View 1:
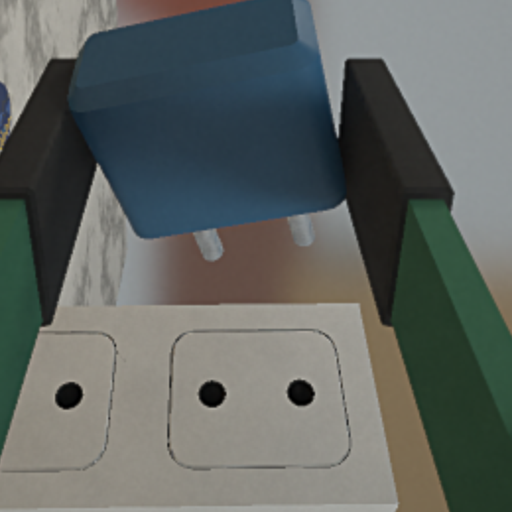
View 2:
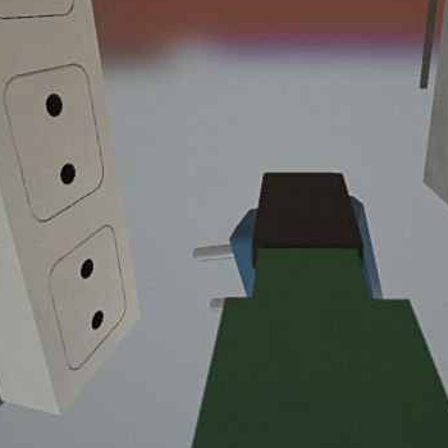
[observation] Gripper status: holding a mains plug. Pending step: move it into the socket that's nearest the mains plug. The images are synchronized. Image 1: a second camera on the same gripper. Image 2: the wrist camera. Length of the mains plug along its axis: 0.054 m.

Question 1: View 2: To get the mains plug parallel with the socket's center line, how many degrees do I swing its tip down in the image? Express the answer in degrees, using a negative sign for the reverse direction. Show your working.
Tip at [204, 280]
50 mm back along its center line: [357, 268]
If it were straight, that would be at [360, 304]
The difference has a component of 33.1 px up in the image
At about 3.52 px/mm, that's 33.1 / 3.52 = 9.4 mm
Its back end leans asin(9.4 / 50) = 11° that way, so its tip points down in the image
Answer: -11
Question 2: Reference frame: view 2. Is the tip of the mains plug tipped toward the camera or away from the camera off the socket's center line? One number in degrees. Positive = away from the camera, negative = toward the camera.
10
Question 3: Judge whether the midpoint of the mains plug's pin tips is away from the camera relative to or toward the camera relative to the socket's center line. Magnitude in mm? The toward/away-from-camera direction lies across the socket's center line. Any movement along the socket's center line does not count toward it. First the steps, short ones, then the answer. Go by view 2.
View 2: tip at [204, 280], socket at [92, 295]
View 1: tip at [258, 246], socket at [256, 393]
Let g be the gap along the axis, d the offset away from view 2's camera, and s the offset downward in view 2
s ≈ -9.8 mm
In view 2 it looks 31.6 mm out along the axis: 0.83 g + 0.55 d + 0.02 s = 31.6
In view 1 it looks -2.0 mm across the axis (right is positive): 0.53 d + 0.85 s = -2.0
Solving: g = 30.4 mm, d = 11.9 mm
Answer: Away, 11.9 mm
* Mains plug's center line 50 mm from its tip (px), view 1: [192, 58]
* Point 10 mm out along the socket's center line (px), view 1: [258, 369]
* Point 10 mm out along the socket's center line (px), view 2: [121, 300]
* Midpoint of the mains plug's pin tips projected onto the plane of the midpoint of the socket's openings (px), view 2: [121, 267]
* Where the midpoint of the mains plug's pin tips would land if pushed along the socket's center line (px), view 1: [253, 327]
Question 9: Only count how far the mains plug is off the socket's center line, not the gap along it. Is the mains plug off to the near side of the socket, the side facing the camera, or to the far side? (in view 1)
far
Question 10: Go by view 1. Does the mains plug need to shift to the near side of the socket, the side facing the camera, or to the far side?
near
